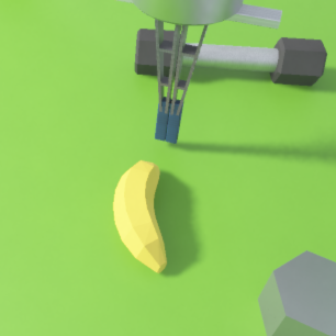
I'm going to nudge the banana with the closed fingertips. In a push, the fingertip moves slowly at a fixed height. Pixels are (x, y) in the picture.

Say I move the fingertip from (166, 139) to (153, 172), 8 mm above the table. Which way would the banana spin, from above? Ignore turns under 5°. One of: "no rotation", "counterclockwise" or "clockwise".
no rotation
